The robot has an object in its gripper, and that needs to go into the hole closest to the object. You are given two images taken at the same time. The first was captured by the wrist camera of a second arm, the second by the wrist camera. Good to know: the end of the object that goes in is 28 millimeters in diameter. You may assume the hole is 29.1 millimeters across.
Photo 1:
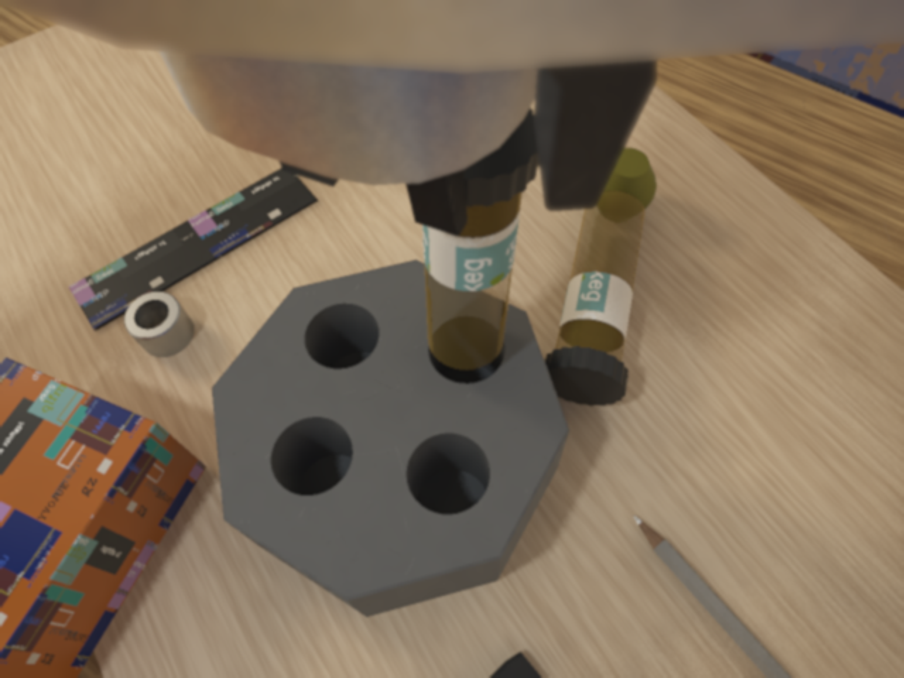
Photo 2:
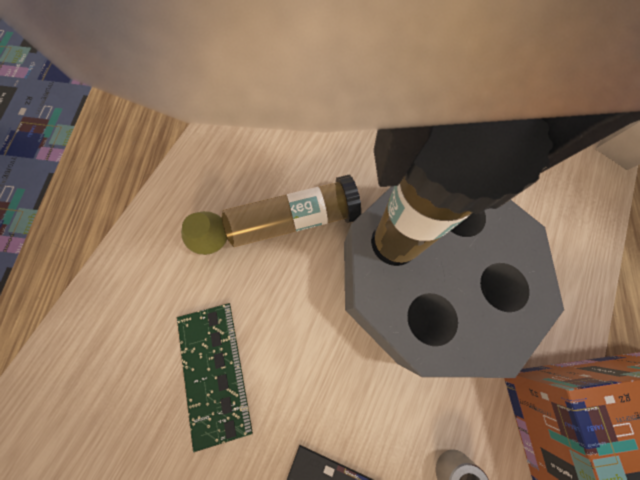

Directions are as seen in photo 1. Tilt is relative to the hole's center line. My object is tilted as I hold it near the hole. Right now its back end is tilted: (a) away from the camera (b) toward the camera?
a

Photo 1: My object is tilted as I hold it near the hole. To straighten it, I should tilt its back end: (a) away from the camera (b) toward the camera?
b

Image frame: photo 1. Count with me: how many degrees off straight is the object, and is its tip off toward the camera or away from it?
5 degrees, toward the camera.

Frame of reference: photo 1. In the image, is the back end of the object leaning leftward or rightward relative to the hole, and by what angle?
Rightward, 3°

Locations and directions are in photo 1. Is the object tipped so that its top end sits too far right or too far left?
right
